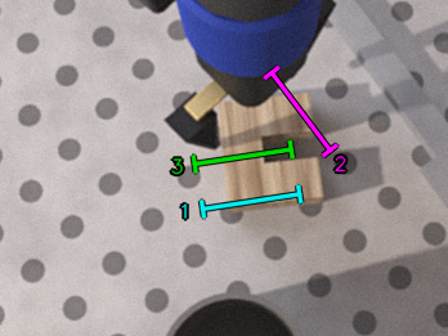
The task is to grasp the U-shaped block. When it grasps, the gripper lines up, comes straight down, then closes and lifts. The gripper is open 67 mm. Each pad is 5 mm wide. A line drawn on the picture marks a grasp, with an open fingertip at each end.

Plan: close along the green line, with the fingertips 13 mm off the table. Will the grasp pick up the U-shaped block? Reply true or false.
true
